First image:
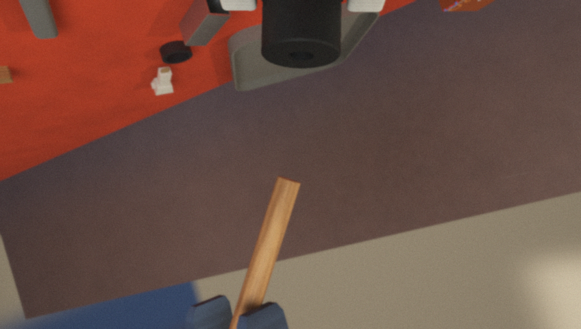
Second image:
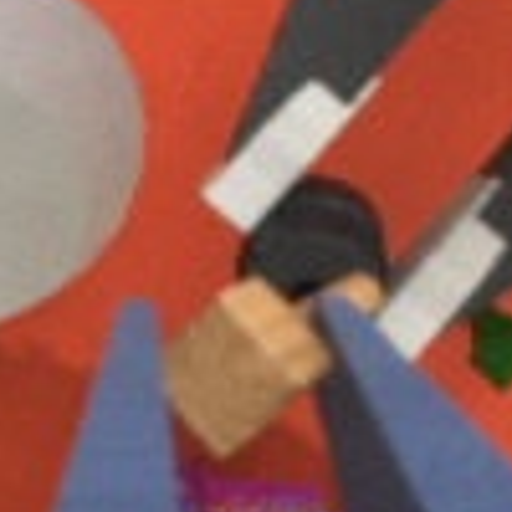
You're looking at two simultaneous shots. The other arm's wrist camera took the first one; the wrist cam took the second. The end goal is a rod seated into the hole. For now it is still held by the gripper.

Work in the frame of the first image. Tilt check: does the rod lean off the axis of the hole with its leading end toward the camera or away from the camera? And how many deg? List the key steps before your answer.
If it were straight, the rod would be seen about 90° from end-on
It's seen about 94° from end-on
Its back end leans 94 - 90 = 4° away from the camera, so its leading end points toward the camera
Final answer: Toward, 4°
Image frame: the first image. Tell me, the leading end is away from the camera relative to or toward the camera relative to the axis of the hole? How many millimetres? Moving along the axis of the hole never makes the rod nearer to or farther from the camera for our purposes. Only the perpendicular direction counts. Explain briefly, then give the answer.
The first image: leading end at (288, 179), hole at (300, 56)
The second image: leading end at (359, 296), hole at (309, 301)
Let g be the gap along the axis, d the offset away from the first image's camera, and s the offset to the right in the first image
s ≈ -1.9 mm
In the first image it looks 22.7 mm out along the axis: 0.94 g + 0.34 d = 22.7
In the second image it looks -0.8 mm out along the axis: 0.3 g + 0.74 d + 0.6 s = -0.8
Solving: g = 28.1 mm, d = -10.9 mm
Final answer: Toward, 10.9 mm
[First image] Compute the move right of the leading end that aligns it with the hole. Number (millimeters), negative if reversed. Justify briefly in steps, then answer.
Leading end at (288, 179), hole at (300, 56)
Gap along the axis ≈ 28.1 mm
Pushed straight in, it lands at (292, 36)
Its miss has a component of 9.1 px left
Scale that way ≈ 4.71 px/mm
Offset = 9.1 / 4.71 = 1.9 mm
Final answer: 1.9
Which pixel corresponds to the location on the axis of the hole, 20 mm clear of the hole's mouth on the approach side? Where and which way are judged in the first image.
(298, 143)
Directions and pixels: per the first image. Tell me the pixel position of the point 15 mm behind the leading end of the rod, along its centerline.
(265, 252)
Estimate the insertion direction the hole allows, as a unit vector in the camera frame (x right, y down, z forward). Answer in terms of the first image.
[0.02, -1.00, 0.04]
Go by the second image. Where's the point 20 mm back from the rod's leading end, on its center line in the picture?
(307, 326)
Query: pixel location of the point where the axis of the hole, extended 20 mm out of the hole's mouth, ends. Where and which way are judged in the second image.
(305, 351)
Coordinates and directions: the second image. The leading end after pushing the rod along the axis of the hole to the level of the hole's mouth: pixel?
(356, 232)
